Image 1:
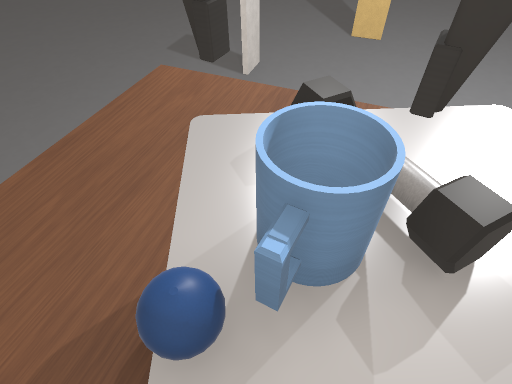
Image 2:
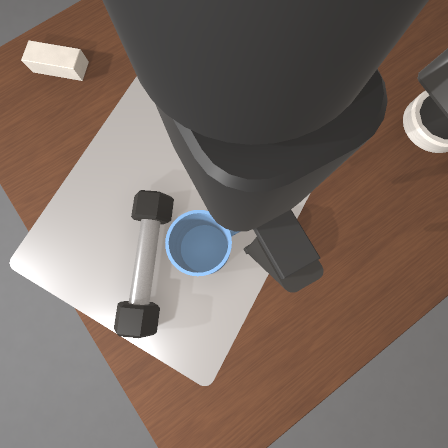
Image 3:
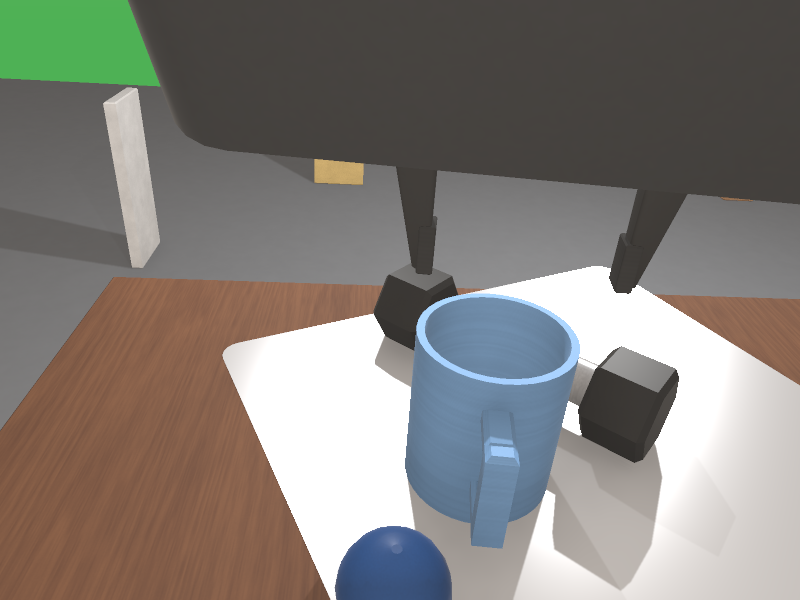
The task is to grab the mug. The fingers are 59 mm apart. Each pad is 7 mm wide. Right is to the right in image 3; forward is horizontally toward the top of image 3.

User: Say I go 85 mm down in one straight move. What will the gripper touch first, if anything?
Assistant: Nothing
